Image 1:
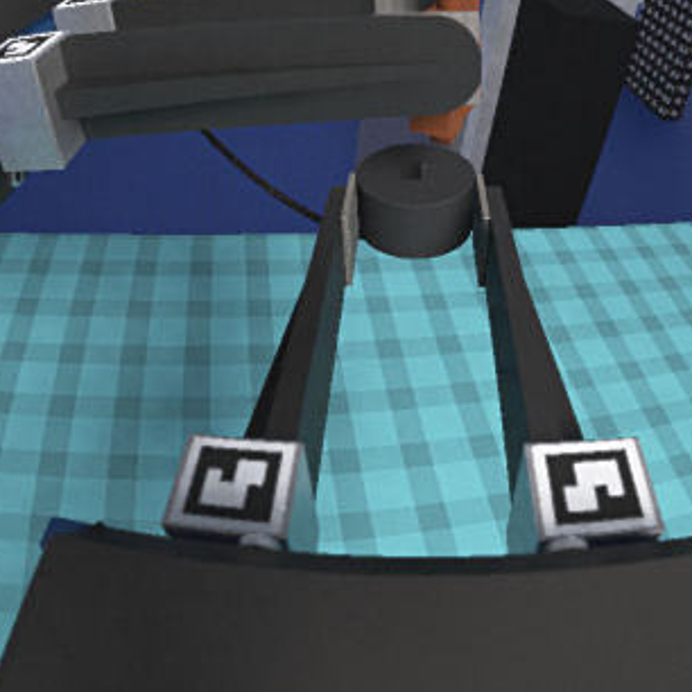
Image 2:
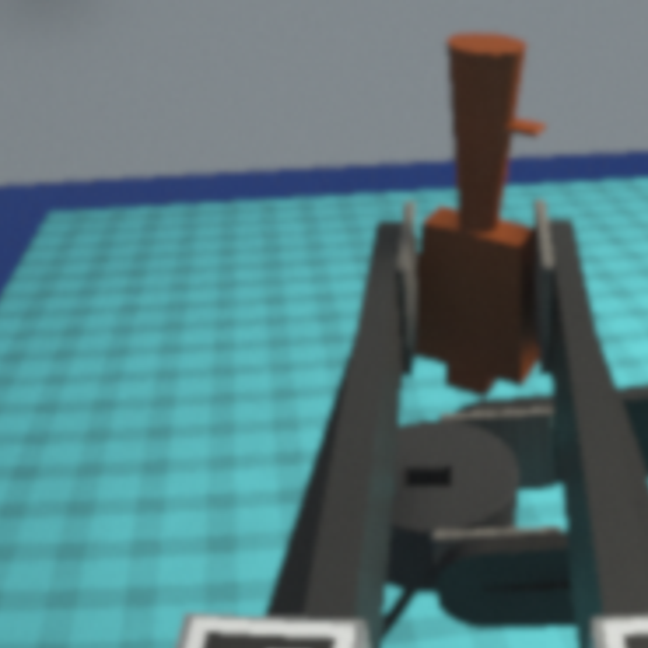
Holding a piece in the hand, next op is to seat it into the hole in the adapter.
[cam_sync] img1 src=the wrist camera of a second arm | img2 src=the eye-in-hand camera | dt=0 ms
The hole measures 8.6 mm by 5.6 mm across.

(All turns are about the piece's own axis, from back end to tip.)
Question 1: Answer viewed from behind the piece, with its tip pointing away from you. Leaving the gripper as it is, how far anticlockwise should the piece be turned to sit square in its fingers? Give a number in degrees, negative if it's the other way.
24
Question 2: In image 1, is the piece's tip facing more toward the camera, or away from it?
away
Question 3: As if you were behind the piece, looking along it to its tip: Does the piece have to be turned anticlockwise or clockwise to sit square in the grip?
anticlockwise
